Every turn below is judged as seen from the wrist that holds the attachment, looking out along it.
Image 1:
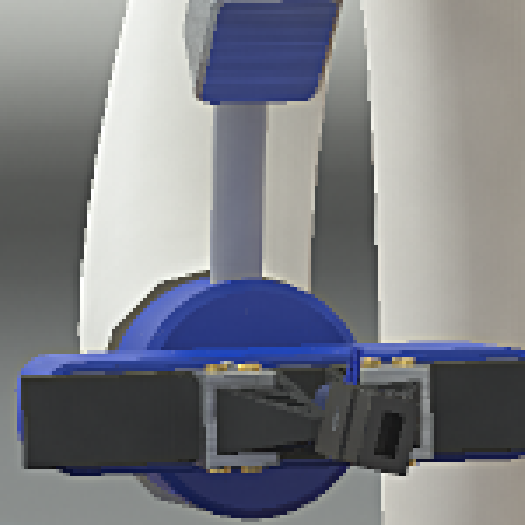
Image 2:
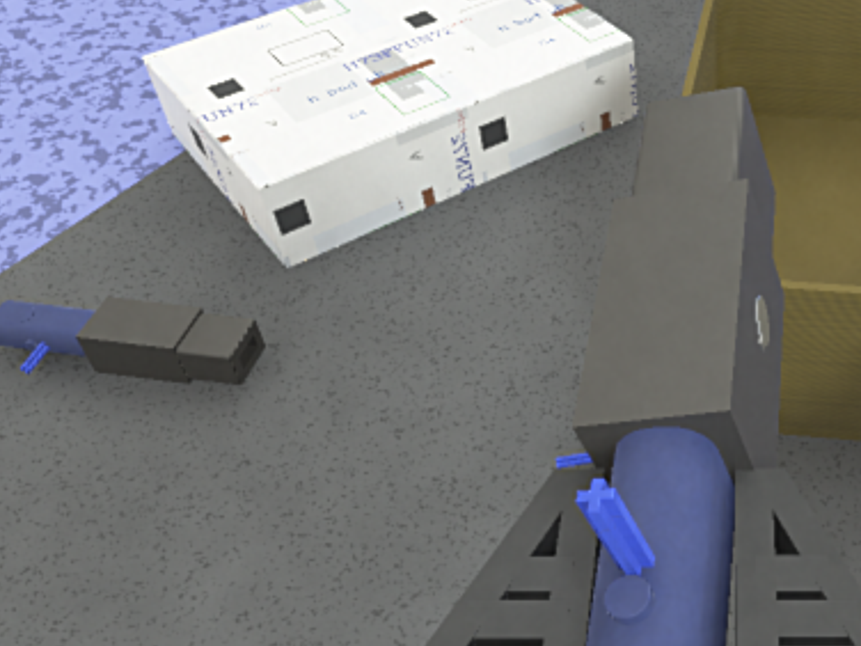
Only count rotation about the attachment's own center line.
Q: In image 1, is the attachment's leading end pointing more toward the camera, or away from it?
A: toward
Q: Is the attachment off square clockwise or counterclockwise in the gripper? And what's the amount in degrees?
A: counterclockwise, 14°
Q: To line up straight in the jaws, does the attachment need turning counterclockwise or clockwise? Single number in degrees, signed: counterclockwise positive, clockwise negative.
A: -14
